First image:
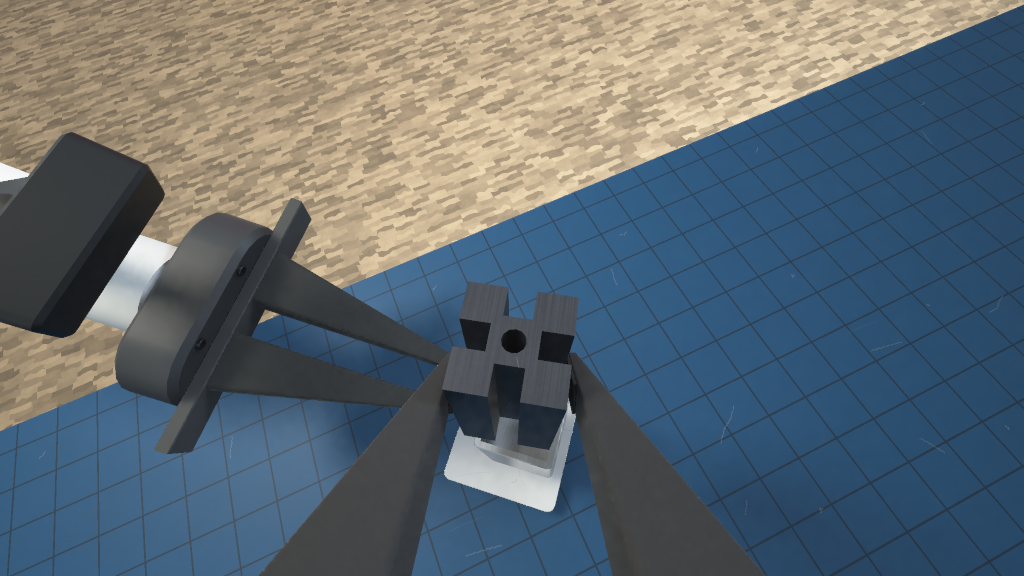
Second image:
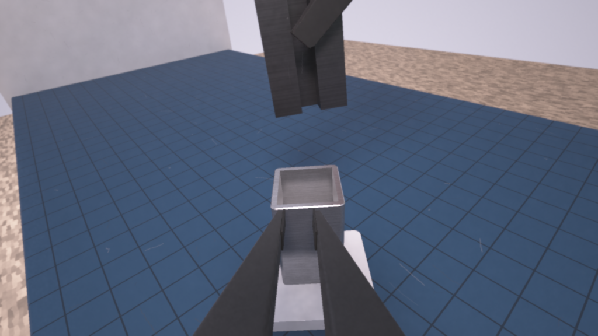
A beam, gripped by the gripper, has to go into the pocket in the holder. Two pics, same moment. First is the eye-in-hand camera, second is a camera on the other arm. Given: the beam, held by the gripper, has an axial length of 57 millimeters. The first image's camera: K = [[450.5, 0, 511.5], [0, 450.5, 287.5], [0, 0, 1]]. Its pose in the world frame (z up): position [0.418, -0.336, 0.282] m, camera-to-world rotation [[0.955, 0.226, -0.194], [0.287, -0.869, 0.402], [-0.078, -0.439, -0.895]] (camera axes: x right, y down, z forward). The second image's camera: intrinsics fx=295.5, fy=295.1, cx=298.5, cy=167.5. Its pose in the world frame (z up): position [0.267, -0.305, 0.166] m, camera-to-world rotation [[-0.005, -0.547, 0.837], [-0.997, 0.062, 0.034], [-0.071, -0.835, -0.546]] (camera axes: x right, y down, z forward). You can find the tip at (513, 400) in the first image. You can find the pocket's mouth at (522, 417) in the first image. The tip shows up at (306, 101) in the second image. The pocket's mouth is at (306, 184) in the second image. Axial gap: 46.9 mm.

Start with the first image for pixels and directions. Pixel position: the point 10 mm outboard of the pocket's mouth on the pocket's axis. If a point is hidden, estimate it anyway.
(521, 412)

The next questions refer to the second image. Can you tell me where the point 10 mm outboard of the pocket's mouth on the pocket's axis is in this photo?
(305, 169)

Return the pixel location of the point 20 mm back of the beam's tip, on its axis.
(300, 55)

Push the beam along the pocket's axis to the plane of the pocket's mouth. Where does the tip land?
(311, 184)

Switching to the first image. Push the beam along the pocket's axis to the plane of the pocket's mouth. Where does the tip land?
(521, 422)

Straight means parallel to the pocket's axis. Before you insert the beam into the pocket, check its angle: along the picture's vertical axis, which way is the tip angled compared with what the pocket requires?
Down

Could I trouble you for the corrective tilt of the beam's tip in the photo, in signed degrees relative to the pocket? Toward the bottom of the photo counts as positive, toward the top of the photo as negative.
-2°

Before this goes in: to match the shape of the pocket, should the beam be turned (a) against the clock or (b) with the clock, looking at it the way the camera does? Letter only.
b

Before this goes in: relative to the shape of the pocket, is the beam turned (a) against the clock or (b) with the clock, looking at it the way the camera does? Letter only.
a

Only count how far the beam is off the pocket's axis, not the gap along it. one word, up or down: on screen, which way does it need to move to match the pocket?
up

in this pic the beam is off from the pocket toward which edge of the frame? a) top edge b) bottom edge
b

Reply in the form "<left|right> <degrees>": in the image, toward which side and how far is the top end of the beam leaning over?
right 4

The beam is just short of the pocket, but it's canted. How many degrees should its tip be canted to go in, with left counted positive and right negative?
-4°

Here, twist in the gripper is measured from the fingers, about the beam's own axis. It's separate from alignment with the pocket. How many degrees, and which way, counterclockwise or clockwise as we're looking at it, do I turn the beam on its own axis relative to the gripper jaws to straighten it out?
9 degrees counterclockwise
